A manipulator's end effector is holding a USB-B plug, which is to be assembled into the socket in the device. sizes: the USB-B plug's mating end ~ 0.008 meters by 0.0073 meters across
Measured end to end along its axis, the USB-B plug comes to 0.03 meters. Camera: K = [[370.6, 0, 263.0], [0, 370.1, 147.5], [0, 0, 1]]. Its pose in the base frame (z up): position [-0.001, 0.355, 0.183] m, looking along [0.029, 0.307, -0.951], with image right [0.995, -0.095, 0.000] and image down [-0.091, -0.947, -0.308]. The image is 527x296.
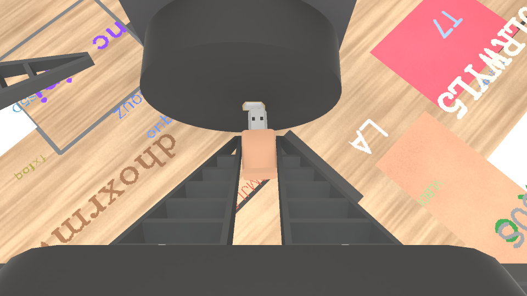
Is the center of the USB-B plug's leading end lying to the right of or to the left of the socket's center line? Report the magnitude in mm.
right, 2 mm
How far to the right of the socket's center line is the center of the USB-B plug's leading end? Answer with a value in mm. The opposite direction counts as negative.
2
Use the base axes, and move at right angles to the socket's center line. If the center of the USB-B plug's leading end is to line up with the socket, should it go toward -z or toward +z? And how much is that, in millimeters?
0 mm
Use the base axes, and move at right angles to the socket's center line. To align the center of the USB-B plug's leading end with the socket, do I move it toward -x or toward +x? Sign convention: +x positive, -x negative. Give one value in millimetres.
-2
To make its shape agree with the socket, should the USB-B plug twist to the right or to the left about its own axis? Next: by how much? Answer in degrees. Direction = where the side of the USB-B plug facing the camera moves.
0.0 degrees
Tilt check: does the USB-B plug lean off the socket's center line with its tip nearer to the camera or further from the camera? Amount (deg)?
further, 13.2 degrees
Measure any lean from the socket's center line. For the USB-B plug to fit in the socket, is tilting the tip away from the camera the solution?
No
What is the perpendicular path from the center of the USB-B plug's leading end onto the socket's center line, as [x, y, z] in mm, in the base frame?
[-1.6, 0.1, 0.4]
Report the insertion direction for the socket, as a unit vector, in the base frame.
[0.10, 1.00, 0.00]
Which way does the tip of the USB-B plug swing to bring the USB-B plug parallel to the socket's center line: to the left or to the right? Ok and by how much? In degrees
right, 2.3 degrees
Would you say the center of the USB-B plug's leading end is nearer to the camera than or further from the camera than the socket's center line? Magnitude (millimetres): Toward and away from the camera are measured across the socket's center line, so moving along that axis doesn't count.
0 mm
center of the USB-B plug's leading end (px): (257, 112)
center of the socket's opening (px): (253, 106)
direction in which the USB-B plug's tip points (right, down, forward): [-0.05, -0.86, 0.52]
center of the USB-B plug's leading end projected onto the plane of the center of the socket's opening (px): (257, 106)
